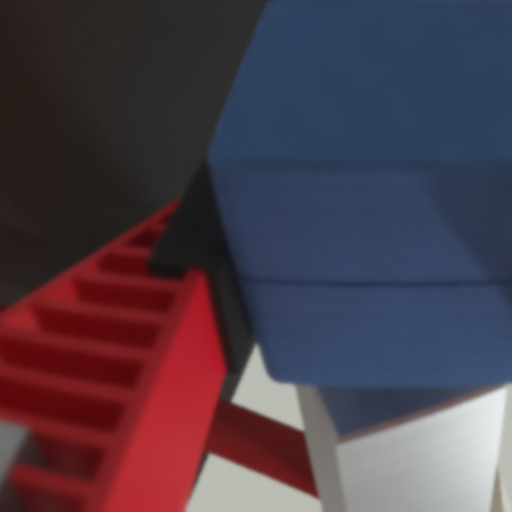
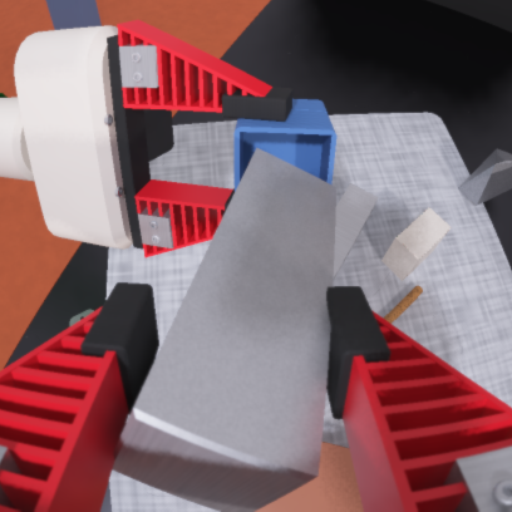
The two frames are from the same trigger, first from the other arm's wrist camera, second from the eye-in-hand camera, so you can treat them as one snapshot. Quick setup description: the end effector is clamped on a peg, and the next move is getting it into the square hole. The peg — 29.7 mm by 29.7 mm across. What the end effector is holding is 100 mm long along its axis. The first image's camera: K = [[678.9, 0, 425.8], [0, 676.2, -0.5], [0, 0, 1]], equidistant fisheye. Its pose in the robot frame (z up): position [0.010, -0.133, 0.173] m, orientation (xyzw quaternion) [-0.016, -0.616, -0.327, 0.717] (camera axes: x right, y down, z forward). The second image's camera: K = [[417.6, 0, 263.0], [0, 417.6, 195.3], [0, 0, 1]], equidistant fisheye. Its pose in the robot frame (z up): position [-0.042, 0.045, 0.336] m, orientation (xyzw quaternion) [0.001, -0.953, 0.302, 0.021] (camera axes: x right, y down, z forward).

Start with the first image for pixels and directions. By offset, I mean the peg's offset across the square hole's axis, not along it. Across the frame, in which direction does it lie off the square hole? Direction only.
left

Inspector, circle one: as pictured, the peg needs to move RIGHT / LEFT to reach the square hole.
Right

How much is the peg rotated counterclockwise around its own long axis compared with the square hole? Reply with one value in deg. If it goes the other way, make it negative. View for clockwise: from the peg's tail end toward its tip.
-23.2

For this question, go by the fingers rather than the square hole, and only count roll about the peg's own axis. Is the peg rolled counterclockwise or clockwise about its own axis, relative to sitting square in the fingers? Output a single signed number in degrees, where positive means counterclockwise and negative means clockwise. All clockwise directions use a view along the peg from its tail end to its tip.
-23.2

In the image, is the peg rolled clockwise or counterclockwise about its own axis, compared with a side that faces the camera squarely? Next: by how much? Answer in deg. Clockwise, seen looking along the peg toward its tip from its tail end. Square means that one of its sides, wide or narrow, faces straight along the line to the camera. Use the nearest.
Clockwise, 20.0°

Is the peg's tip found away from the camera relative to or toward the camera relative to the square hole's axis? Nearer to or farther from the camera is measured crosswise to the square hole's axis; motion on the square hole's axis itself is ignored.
Toward

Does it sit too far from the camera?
No.

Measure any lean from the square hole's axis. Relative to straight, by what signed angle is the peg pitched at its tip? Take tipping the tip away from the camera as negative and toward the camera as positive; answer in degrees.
-8.4°

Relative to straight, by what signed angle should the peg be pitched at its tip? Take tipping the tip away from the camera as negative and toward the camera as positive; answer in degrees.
+8.4°
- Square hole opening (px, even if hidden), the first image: (398, 286)
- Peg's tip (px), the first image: (388, 353)
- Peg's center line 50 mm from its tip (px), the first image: (396, 493)
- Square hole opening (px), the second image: (283, 174)
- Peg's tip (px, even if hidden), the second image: (278, 200)
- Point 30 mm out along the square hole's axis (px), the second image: (286, 215)
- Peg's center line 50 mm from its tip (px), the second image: (251, 295)
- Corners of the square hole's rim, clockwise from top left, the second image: (239, 131), (331, 135), (323, 214), (239, 211)
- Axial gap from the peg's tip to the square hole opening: 16.5 mm
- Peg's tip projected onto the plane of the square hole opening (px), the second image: (277, 179)
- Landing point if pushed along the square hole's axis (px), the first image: (385, 297)
